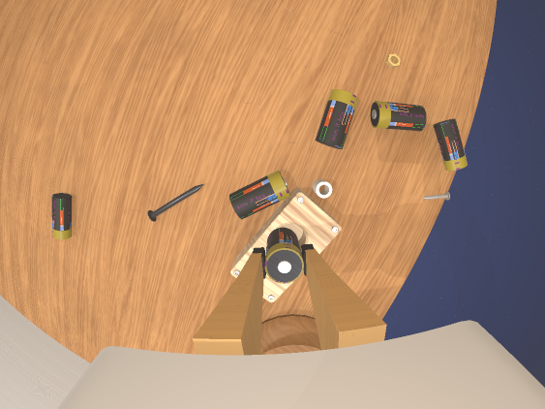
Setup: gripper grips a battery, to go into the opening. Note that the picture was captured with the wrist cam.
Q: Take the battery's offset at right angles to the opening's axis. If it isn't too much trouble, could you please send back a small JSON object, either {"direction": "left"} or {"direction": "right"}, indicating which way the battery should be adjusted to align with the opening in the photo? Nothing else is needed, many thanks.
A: {"direction": "right"}

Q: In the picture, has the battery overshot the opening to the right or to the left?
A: It has overshot to the left.

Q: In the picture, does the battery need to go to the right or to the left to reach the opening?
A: It needs to go to the right.

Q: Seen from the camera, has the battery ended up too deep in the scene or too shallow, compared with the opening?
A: Too shallow

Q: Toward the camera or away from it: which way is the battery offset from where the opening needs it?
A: Toward

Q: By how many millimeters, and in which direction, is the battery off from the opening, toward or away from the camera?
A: 1.6 mm toward the camera
